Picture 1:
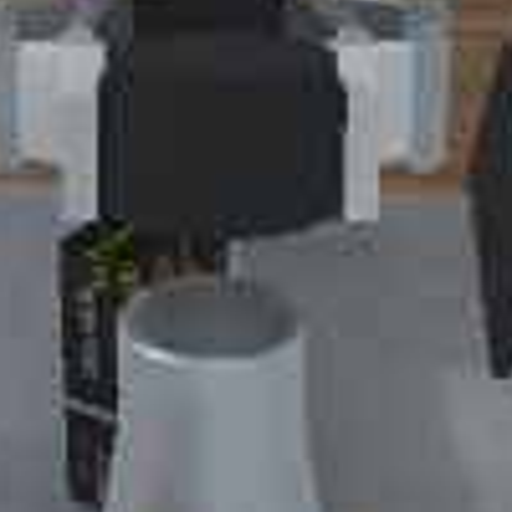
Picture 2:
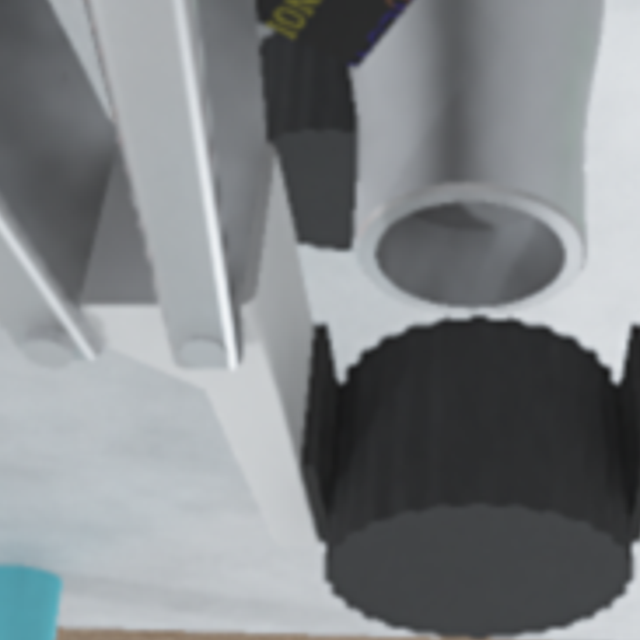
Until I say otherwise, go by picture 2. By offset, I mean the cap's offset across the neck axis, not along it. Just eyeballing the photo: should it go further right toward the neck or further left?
It should go further left.
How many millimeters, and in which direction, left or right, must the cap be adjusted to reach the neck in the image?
1.4 mm, left
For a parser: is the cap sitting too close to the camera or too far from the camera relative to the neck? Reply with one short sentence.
It is too far from the camera.
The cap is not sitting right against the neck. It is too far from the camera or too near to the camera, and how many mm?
Too far from the camera, by 2.2 mm.
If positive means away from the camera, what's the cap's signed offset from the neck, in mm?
+2.2 mm
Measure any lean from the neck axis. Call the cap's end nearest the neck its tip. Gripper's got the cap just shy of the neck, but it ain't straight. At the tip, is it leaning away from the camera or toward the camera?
Away
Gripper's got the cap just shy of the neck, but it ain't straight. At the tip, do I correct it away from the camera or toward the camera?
Toward
